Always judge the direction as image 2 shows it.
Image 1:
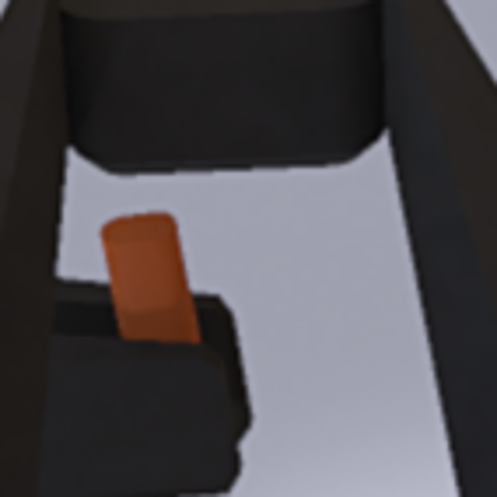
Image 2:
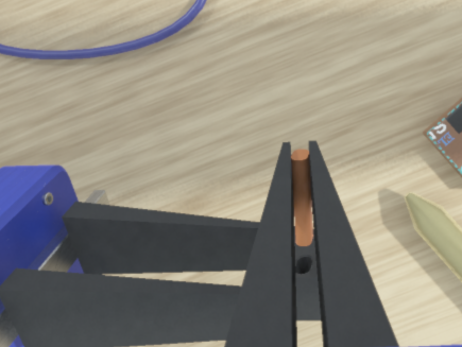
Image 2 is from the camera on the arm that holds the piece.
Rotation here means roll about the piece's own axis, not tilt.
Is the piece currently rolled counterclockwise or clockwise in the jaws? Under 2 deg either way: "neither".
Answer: Clockwise

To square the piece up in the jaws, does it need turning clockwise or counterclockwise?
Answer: Counterclockwise
